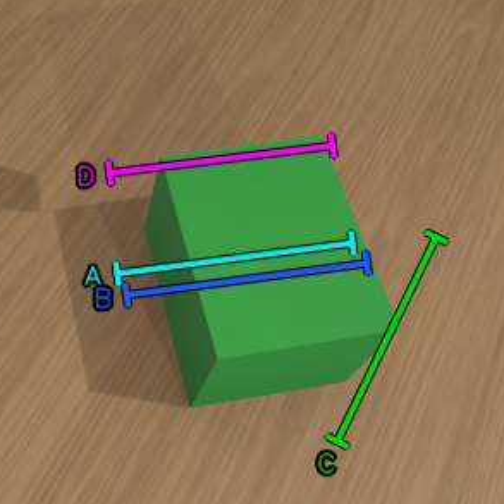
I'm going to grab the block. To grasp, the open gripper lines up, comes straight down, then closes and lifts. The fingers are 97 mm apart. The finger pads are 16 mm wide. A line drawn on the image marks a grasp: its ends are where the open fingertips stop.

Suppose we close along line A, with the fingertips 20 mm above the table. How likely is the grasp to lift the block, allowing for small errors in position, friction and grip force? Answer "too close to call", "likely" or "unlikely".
likely
